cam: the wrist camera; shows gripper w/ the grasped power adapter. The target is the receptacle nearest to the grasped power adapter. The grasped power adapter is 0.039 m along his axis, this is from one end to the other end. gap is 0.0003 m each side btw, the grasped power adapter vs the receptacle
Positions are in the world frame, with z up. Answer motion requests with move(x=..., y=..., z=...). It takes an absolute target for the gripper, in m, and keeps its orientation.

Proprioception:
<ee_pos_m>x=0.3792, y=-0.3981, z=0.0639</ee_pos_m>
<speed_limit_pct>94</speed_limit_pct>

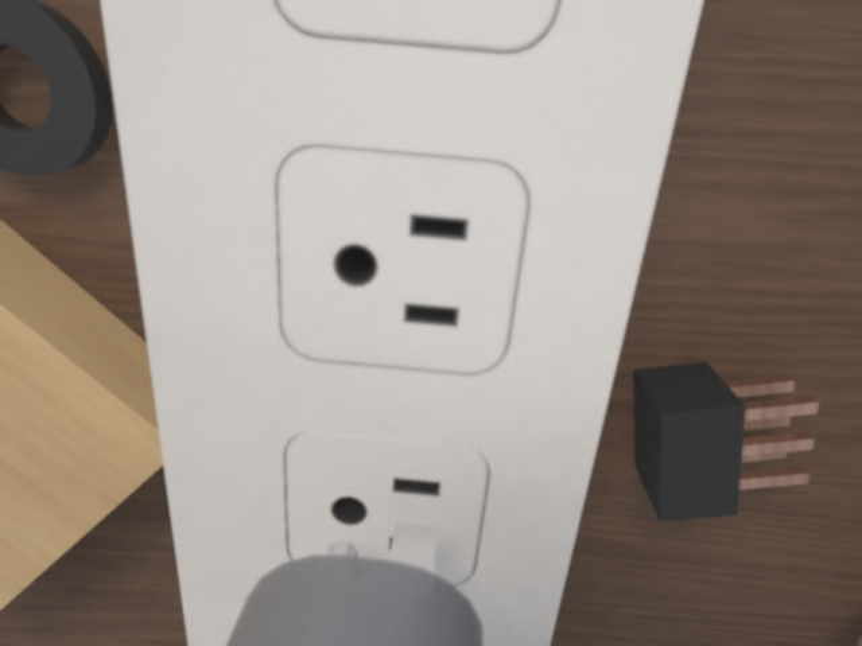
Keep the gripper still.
move(x=0.3792, y=-0.3981, z=0.0639)
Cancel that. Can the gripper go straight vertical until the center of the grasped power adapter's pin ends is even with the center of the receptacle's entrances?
move(x=0.3792, y=-0.3981, z=0.0559)
